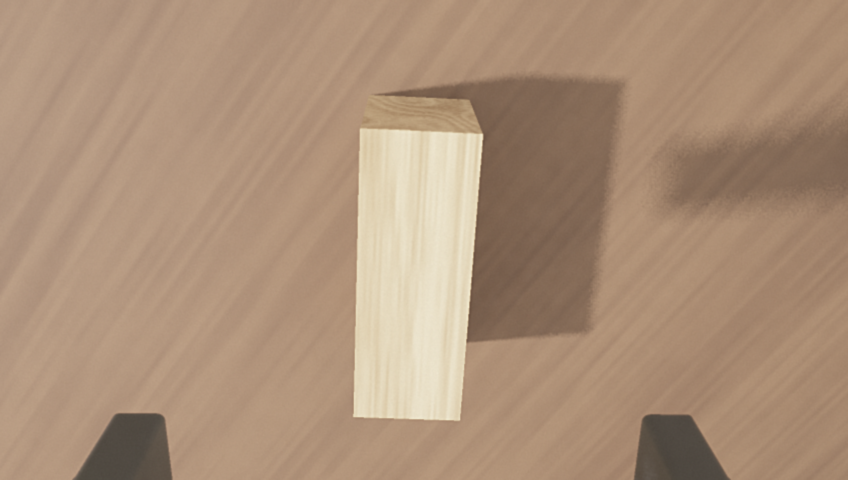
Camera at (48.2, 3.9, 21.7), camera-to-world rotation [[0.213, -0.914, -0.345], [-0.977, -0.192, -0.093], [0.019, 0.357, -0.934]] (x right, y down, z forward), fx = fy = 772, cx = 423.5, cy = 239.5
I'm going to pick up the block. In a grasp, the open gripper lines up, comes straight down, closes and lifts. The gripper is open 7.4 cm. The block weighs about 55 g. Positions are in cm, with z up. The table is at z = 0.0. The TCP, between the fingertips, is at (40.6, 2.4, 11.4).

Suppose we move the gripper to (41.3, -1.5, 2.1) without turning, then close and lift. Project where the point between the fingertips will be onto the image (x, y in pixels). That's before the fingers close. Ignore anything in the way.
(550, 252)

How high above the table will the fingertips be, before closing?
2.1 cm

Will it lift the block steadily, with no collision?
No.

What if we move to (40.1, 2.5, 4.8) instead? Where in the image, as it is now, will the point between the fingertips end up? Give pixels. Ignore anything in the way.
(398, 308)

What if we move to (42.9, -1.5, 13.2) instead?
(727, 454)

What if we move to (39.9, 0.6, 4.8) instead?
(470, 327)
